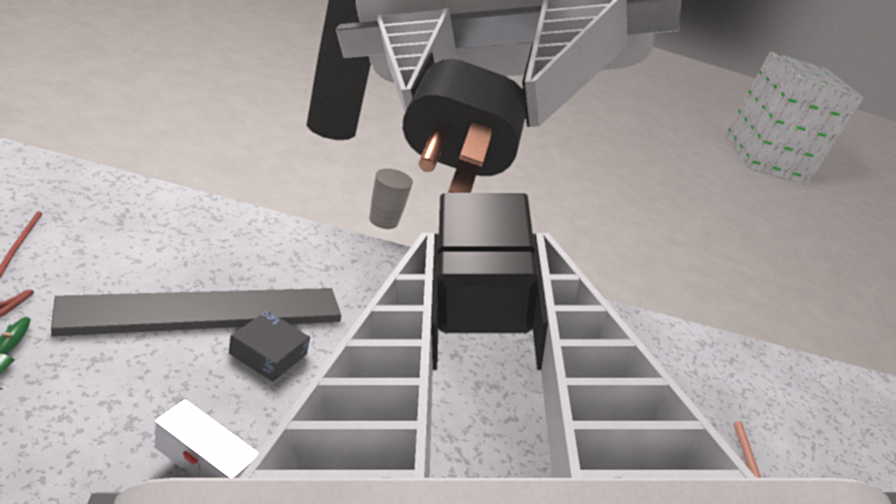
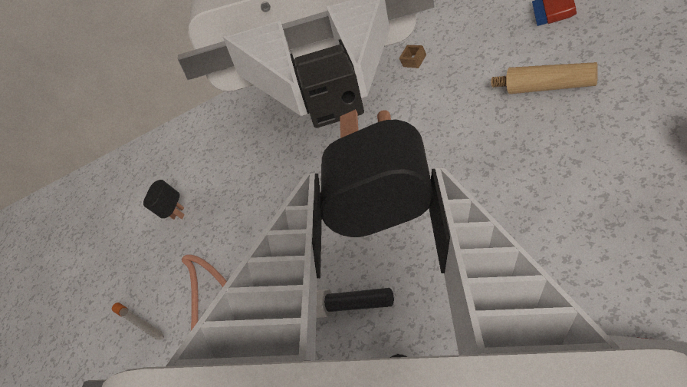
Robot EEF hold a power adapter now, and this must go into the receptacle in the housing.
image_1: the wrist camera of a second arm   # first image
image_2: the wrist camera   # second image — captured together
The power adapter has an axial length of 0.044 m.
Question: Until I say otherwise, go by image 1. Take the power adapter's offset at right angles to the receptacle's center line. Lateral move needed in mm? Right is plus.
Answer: 9 mm
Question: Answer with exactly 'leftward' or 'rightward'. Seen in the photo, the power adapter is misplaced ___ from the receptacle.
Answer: leftward
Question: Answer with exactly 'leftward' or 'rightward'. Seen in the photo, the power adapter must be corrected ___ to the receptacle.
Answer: rightward
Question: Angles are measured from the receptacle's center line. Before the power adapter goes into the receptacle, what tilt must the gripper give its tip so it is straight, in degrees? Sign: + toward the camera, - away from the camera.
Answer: -2°
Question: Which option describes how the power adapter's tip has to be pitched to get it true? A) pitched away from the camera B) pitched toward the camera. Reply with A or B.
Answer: A
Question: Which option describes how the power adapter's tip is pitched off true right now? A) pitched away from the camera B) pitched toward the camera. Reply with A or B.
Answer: B
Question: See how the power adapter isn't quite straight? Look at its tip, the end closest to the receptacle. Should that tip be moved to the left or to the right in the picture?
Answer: Right
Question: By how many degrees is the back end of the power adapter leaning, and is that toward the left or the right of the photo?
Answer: 11°, toward the right.
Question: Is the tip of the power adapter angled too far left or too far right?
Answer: Too far left
